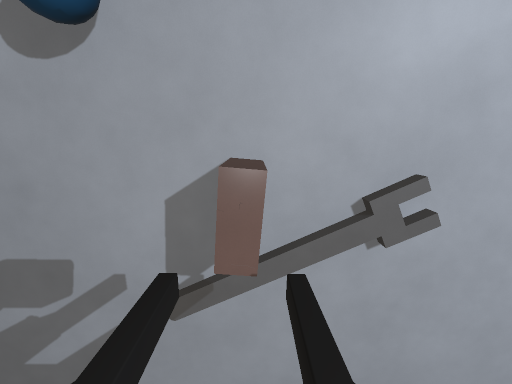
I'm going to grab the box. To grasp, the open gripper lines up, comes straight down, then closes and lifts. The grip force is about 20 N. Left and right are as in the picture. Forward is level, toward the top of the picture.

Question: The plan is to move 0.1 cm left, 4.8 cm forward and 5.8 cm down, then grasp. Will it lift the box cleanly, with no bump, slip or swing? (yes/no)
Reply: yes

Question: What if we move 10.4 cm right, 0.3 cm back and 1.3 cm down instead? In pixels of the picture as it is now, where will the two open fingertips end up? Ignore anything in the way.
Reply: (365, 274) and (460, 275)

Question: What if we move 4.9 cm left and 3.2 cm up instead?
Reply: (15, 344) and (167, 345)

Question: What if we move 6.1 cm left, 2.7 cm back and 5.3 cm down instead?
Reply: (127, 271) and (198, 272)

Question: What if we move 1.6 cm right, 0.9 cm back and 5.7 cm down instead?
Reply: (225, 248) and (296, 248)

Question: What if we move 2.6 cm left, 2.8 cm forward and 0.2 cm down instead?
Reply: (122, 233) and (235, 234)

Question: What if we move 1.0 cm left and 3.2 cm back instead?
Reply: (165, 335) and (266, 336)

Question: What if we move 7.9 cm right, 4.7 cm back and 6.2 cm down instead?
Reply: (301, 285) and (366, 285)

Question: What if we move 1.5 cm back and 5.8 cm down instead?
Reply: (205, 253) and (275, 254)
